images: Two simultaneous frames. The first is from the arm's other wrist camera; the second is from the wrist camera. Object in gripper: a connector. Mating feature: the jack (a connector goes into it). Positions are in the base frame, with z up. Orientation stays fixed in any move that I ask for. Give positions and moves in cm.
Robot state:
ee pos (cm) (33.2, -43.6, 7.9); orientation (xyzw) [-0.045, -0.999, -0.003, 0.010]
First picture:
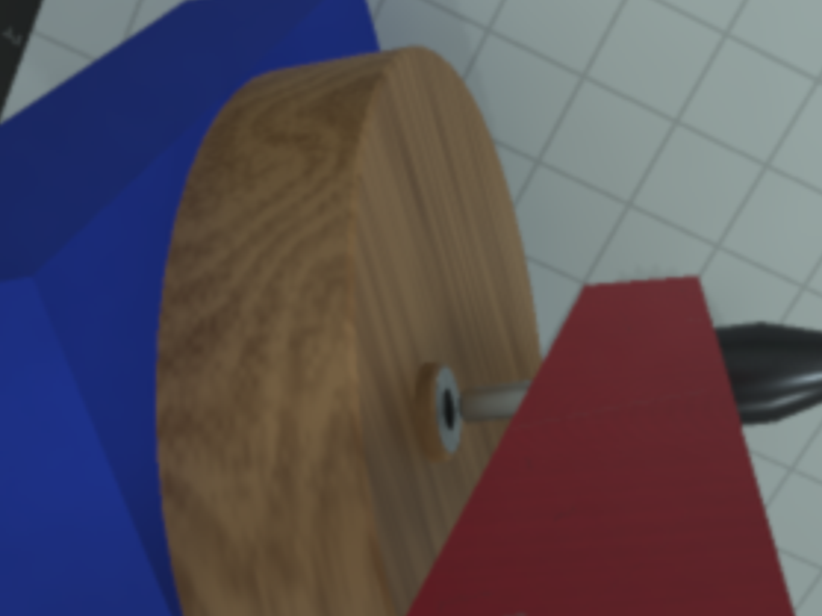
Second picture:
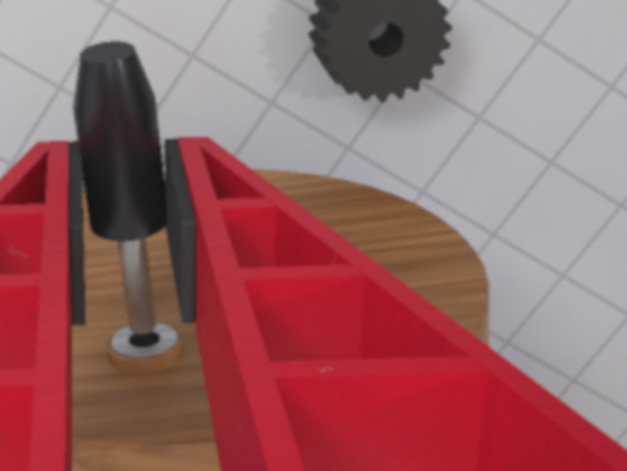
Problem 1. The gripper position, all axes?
(33.2, -43.6, 7.9)
